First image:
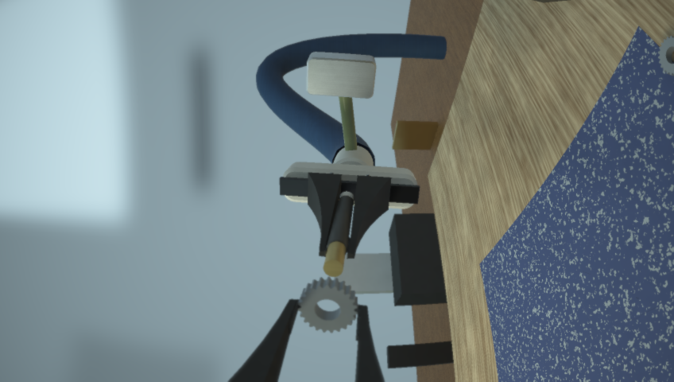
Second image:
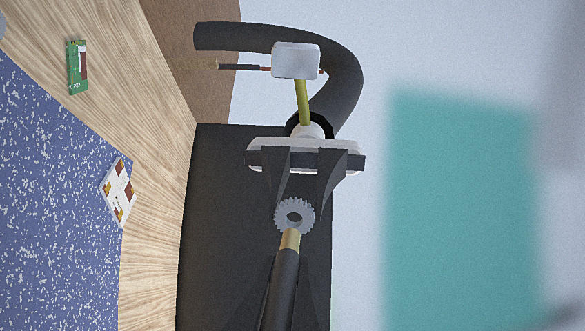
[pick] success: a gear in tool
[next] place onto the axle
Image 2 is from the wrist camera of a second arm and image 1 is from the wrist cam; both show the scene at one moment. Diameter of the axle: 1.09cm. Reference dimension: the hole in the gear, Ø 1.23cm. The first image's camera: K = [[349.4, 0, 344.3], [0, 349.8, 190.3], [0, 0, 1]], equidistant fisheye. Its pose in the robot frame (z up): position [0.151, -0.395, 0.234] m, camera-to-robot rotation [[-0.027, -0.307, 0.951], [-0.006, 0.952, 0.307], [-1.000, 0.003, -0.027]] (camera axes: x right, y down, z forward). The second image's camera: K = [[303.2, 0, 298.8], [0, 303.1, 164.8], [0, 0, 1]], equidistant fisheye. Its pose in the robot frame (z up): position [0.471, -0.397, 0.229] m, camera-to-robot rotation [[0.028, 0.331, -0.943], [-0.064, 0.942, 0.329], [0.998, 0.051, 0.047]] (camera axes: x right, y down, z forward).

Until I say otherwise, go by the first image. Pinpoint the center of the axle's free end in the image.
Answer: (333, 268)
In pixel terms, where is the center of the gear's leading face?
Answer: (329, 301)
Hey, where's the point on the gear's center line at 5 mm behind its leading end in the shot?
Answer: (328, 307)
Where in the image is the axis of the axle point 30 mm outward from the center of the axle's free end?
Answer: (326, 300)
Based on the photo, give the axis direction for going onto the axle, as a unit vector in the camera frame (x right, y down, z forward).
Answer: [0.07, -0.31, 0.95]
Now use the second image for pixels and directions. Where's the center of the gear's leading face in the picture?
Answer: (293, 220)
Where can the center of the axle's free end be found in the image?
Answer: (291, 235)
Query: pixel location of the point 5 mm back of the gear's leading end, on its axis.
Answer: (294, 216)
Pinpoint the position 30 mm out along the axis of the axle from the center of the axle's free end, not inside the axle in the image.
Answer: (295, 212)
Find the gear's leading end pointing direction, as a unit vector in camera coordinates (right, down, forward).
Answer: [-0.07, 0.34, -0.94]
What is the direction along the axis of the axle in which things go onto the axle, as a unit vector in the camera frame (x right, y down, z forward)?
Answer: [-0.07, 0.33, -0.94]
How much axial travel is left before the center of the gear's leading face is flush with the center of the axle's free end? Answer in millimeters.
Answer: 25.4 mm
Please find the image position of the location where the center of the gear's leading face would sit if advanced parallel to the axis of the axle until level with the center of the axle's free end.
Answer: (290, 240)
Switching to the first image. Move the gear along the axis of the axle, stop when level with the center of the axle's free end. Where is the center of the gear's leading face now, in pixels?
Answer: (334, 274)
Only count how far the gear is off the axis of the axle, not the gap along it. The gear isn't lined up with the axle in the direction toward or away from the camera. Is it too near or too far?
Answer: Too far
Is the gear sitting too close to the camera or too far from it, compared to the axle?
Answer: Too far
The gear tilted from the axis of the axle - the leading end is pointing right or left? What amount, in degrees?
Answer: 0.0 degrees
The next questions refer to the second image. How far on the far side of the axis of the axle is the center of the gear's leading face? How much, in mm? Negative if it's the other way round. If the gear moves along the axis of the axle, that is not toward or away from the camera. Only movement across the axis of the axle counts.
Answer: 3.7
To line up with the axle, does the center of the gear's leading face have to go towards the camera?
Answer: Yes
